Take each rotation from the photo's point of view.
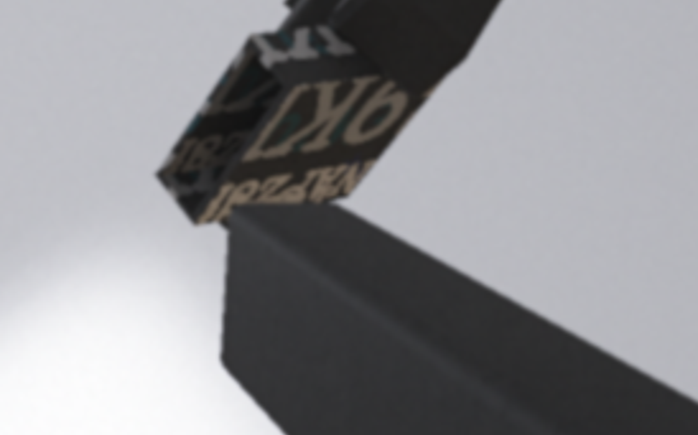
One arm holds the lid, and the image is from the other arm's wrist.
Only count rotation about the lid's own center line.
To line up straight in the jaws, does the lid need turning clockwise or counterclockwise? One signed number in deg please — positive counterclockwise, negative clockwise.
-11.6
